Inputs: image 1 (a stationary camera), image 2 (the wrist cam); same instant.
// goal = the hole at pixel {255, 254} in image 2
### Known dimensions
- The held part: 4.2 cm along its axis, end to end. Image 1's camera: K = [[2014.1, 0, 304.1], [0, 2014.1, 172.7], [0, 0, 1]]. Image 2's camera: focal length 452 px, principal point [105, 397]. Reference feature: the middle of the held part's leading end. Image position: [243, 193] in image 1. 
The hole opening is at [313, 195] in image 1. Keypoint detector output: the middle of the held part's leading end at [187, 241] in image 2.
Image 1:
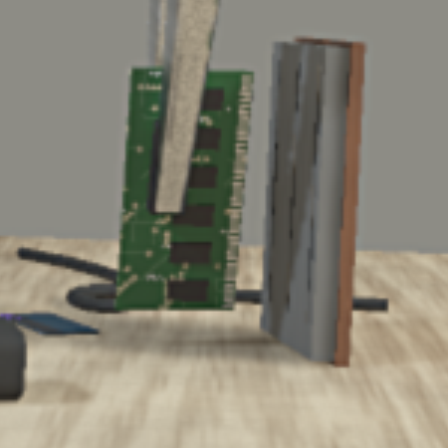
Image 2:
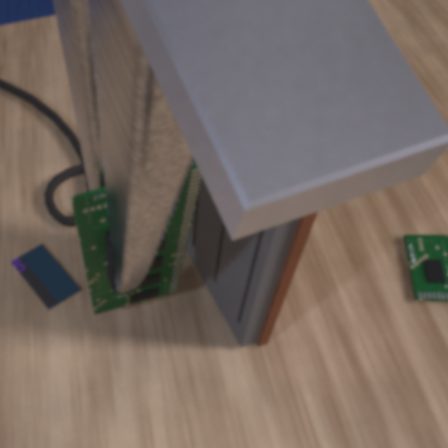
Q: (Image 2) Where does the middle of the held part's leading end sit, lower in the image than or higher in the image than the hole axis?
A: Higher
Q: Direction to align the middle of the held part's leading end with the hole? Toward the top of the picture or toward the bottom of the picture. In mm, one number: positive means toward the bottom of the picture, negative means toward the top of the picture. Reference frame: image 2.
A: +12.9
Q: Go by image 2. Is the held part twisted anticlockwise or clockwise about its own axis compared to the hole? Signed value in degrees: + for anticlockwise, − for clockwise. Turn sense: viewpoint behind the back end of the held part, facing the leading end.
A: -14.0
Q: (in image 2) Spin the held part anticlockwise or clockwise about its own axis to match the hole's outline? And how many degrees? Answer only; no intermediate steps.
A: 14.0 degrees anticlockwise
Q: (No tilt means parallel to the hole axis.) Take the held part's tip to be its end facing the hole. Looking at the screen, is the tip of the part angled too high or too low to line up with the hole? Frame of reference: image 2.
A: Too low
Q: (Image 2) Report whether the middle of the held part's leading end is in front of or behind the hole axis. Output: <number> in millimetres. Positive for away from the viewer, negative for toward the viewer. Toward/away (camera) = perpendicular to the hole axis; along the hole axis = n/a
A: +12.8
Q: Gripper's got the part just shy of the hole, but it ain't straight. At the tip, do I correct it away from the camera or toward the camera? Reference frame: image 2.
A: Away
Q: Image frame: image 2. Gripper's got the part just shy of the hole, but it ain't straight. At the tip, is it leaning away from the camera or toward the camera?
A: Toward
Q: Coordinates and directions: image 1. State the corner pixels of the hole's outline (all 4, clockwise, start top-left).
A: [318, 68], [320, 68], [308, 321], [306, 319]
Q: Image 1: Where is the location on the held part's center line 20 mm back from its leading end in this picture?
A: [186, 192]
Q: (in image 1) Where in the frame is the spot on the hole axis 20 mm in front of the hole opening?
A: [256, 193]
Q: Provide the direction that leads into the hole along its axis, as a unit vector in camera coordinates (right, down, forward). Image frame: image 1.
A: [0.96, 0.02, 0.27]
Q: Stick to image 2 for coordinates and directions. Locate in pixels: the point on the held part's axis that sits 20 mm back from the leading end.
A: [138, 254]
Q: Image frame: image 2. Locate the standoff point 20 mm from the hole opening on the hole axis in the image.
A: [206, 271]
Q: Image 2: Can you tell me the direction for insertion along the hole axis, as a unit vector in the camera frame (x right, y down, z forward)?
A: [0.94, -0.33, 0.04]
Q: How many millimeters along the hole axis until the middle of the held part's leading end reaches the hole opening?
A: 20.0 mm
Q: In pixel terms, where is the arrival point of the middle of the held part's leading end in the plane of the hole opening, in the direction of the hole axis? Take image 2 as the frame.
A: [234, 225]
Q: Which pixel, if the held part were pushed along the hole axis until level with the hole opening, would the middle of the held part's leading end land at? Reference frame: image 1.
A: [299, 194]
